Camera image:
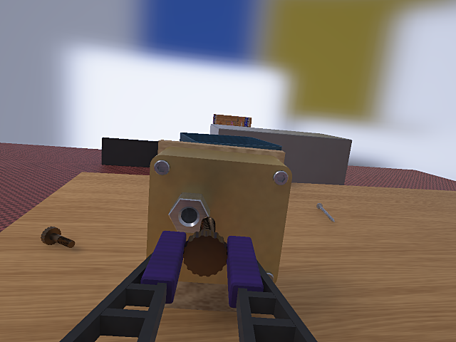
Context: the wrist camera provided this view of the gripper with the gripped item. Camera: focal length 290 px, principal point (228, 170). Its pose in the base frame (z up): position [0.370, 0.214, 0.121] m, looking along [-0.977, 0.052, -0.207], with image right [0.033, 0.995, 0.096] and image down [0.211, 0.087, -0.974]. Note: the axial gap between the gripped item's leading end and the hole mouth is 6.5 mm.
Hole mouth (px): (188, 216)
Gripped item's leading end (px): (208, 223)
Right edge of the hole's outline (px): (197, 218)
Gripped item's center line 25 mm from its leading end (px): (205, 253)
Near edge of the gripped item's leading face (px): (209, 216)
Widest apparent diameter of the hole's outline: 17 px
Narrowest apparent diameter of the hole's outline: 15 px
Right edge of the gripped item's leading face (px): (215, 224)
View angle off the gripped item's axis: 22 degrees
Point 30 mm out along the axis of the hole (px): (179, 250)
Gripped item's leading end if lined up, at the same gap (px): (187, 222)
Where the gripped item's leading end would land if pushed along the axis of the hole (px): (208, 217)

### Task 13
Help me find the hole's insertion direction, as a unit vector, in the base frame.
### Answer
[-1.00, 0.00, 0.00]

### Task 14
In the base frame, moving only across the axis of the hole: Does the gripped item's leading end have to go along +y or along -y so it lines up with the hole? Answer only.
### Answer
-y

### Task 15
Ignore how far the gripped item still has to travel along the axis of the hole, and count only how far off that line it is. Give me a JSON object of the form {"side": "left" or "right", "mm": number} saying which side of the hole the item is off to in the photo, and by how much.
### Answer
{"side": "right", "mm": 8.4}

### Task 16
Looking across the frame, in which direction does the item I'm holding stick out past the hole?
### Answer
To the right.

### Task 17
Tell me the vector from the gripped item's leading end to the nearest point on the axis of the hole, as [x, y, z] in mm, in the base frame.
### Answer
[0.0, -8.5, -0.4]

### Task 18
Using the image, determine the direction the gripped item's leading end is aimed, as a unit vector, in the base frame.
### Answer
[-1.00, 0.00, 0.00]
